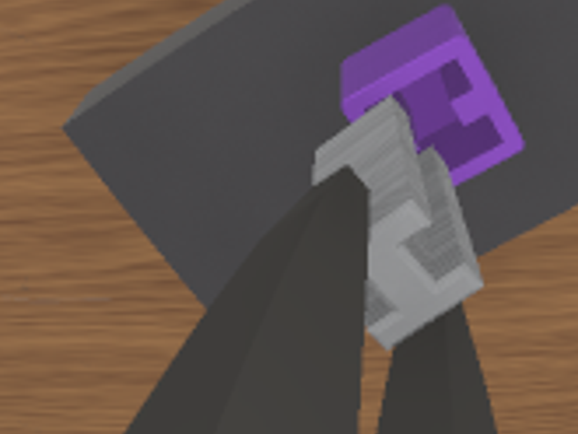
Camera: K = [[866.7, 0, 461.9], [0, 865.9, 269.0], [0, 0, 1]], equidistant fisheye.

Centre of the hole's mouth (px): (434, 126)
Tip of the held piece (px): (381, 155)
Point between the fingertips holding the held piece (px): (389, 235)
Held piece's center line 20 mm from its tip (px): (388, 207)
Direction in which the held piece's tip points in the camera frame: [-0.13, -0.49, 0.86]
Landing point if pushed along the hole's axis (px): (381, 154)
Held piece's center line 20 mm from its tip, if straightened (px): (387, 211)
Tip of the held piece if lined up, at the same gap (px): (435, 127)
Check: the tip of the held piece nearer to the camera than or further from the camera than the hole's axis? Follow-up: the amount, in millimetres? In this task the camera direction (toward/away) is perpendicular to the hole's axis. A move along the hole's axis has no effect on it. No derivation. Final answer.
Further, 3.1 mm
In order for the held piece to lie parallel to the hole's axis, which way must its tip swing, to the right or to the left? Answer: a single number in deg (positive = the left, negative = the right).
-1
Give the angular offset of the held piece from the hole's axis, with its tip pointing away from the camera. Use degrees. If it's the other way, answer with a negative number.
1
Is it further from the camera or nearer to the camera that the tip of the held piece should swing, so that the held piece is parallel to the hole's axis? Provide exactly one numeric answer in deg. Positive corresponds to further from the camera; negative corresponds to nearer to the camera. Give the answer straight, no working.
-1
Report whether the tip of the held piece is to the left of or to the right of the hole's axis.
Left
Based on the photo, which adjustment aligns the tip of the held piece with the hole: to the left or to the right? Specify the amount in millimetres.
Right, 9.4 mm
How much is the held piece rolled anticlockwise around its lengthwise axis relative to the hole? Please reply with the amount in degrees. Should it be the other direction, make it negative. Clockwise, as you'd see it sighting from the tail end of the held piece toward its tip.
7
